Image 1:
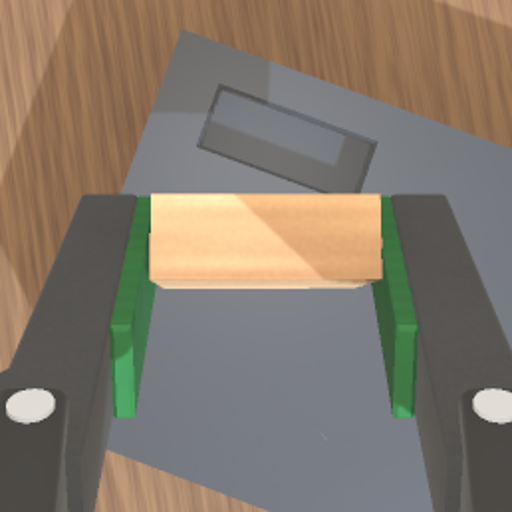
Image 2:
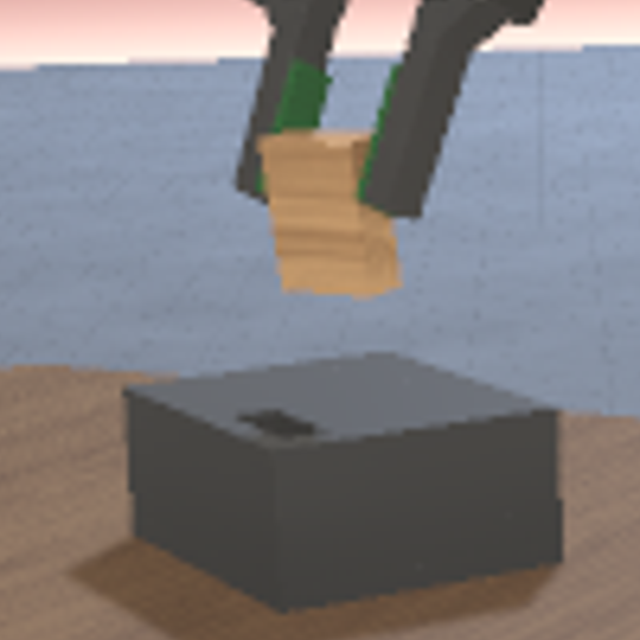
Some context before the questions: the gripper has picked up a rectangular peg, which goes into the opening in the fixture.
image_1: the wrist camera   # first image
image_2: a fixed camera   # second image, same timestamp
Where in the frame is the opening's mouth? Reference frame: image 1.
(287, 144)
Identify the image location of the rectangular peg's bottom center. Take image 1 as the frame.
(258, 253)
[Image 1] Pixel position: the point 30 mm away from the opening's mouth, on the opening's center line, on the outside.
(291, 137)
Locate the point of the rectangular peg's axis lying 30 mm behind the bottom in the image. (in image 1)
(264, 239)
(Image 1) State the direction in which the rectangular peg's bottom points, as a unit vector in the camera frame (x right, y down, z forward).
[-0.03, 0.25, 0.97]
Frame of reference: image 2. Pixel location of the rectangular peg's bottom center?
(341, 287)
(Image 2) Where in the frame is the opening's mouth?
(278, 423)
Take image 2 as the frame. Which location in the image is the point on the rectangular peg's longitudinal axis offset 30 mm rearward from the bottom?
(322, 160)
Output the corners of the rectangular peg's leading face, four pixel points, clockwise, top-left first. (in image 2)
(282, 290), (313, 278), (402, 285), (371, 297)
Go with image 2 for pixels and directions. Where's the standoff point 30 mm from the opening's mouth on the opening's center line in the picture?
(272, 293)
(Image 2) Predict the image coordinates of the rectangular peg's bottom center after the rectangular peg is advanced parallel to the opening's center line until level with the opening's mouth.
(347, 412)
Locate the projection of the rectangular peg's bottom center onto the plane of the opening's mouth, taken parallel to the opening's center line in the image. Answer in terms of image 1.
(258, 243)
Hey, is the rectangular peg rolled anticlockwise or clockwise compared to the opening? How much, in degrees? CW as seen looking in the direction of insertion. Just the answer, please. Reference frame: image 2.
anticlockwise, 20.0°
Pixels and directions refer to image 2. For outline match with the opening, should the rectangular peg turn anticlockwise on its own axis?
no
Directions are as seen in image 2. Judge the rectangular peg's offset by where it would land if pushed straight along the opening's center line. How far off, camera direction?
8.6 mm too far from the camera.
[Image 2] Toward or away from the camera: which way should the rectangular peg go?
Toward the camera
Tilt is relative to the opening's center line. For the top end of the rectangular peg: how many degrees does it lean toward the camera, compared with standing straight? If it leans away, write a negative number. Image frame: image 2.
+3.6°
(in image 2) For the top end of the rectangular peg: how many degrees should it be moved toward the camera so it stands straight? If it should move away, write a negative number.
-3.6°
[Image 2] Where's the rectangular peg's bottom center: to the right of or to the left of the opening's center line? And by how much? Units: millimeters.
right, 15.9 mm
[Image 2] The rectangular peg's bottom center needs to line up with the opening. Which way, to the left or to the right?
left
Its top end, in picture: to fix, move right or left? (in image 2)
right
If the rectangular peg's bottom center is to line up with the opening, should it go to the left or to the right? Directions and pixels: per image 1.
right
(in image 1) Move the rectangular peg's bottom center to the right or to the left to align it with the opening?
right
